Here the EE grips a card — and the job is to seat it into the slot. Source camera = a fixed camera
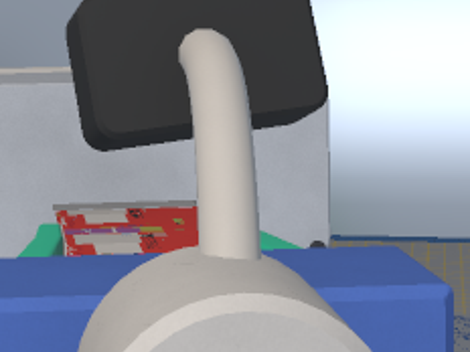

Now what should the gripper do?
It's lined up and straight, so guide it straight in.
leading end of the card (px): (126, 209)
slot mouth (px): (124, 205)
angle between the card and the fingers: 0 degrees
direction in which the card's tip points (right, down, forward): [-0.04, -0.06, 1.00]

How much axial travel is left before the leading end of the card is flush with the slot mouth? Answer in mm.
Hard to tell when looking along the axis: roughly 0 to 44 mm. A look from the side would help.
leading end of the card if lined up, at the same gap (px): (126, 209)
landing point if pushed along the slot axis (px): (124, 205)
